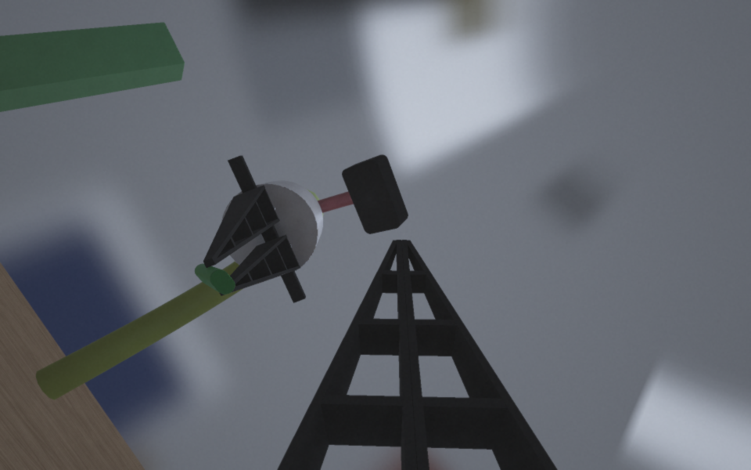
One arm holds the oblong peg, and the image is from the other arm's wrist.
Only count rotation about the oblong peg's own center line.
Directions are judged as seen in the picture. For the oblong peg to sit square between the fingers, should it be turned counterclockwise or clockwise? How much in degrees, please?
13° clockwise

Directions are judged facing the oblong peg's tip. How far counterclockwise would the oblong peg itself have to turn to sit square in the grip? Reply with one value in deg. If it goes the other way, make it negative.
-13

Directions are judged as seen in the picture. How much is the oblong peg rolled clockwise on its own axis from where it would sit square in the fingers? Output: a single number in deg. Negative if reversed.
-13
